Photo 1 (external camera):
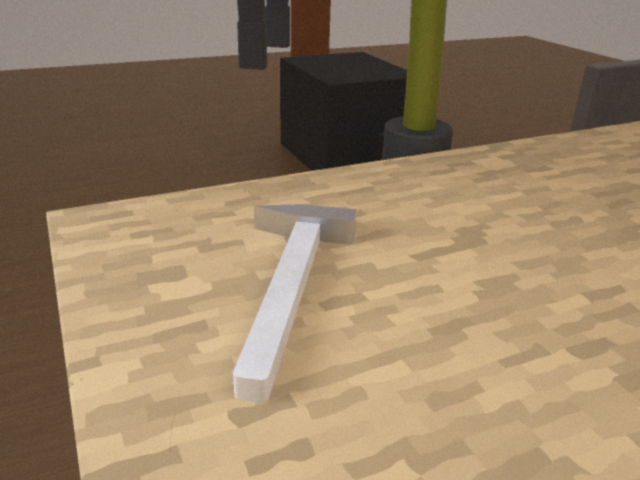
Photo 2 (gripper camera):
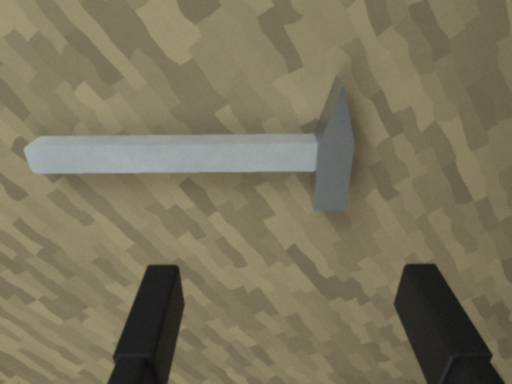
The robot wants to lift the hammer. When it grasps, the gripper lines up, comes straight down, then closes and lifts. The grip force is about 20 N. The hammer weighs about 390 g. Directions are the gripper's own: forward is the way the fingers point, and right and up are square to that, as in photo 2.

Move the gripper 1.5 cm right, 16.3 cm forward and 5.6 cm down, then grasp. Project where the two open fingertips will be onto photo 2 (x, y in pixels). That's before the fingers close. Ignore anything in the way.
[246, 184] and [331, 184]

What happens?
A finger hits the hammer on the way in.

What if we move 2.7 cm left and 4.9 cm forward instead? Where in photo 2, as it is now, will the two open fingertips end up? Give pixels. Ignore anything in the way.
[139, 201] and [294, 200]

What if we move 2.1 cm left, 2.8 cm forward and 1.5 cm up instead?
[131, 196] and [318, 195]
